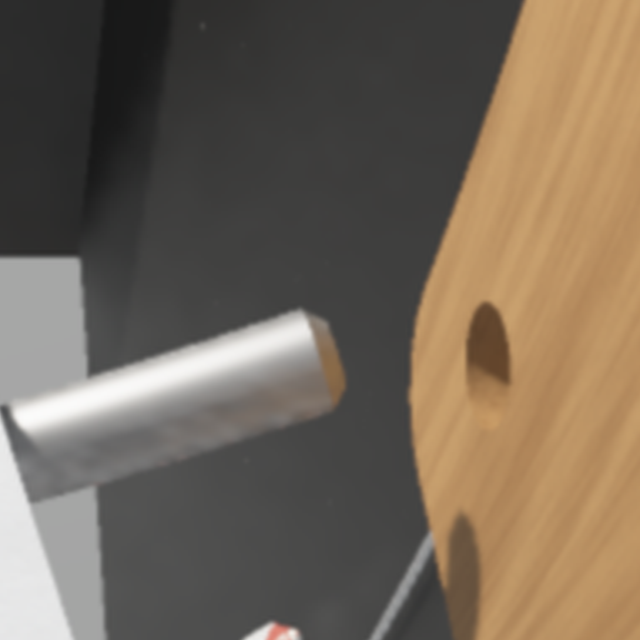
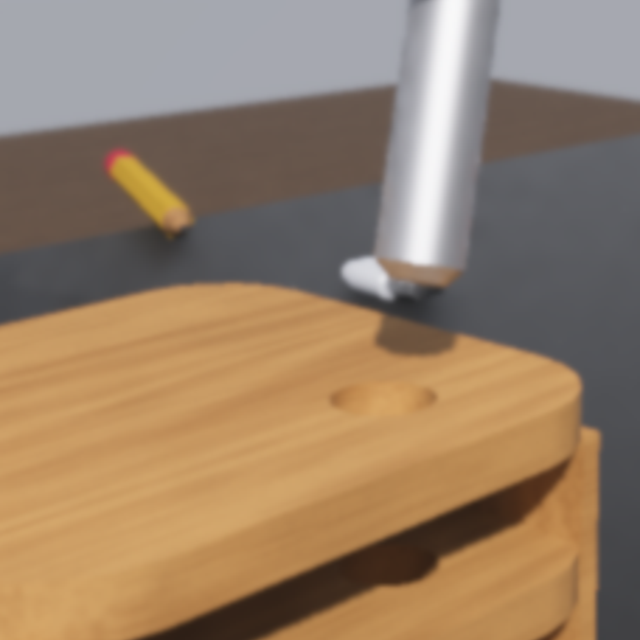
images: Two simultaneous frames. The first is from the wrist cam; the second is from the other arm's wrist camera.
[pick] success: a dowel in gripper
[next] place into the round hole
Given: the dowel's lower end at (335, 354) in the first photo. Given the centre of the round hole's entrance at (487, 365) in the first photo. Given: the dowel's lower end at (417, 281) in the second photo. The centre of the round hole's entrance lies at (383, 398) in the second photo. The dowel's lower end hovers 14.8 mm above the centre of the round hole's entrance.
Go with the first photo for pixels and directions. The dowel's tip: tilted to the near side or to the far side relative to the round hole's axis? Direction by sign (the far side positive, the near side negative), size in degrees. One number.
-12
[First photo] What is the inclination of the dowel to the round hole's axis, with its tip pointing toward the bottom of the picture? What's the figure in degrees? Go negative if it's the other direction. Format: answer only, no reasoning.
-16
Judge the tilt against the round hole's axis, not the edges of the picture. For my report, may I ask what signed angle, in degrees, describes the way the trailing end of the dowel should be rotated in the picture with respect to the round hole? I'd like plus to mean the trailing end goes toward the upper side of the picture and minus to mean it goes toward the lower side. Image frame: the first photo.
+16°
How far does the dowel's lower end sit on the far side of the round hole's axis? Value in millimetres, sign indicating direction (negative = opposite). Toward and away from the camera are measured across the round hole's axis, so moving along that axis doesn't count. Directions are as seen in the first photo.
+4
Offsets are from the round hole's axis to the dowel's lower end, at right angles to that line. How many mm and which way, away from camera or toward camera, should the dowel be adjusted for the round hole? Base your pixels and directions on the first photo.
4 mm toward the camera.
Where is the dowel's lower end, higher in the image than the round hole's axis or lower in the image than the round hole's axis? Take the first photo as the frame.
Higher
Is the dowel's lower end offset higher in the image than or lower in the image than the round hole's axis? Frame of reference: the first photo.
Higher
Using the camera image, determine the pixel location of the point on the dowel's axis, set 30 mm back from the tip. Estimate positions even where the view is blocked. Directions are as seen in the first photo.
(53, 443)
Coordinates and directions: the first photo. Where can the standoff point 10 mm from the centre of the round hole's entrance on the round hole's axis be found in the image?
(393, 370)
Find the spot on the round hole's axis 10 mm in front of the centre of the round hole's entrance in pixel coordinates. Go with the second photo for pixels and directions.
(381, 318)
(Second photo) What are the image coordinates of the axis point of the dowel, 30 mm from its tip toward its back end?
(451, 30)
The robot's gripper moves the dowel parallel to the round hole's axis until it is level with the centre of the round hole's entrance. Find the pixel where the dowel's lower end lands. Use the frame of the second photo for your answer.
(419, 400)
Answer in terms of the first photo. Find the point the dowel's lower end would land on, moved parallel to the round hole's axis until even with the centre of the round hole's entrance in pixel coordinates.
(472, 348)
